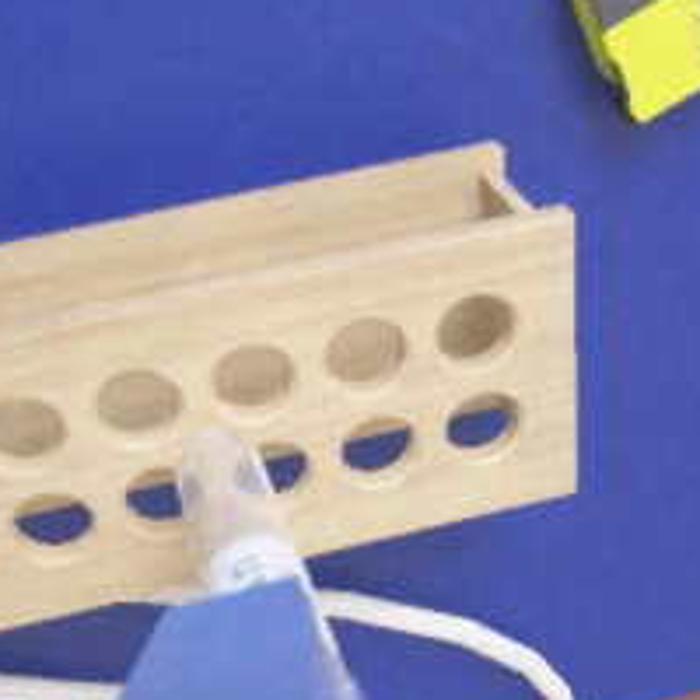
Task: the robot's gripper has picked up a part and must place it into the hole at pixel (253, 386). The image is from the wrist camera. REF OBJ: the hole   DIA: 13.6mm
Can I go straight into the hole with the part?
No. Tilt the part's back end 3° left, pivoting on its tip. Shift the part 9.3 mm right and 0.7 mm toward the camera. Then push it straight in.

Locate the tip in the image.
(206, 435)

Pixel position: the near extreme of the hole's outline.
(245, 351)

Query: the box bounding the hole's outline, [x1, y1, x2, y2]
[213, 349, 293, 420]

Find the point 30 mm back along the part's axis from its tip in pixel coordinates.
(241, 542)

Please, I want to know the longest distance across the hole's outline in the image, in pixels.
82 px

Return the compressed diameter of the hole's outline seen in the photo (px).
70 px

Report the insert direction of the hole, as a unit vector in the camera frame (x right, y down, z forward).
[-0.20, -0.53, 0.83]

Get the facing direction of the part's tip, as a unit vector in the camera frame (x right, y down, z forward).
[-0.25, -0.49, 0.84]

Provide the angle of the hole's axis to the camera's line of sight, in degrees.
31°

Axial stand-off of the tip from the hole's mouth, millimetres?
10.2 mm

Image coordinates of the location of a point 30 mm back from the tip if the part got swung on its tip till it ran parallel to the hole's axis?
(230, 551)

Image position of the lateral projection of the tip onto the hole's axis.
(262, 417)
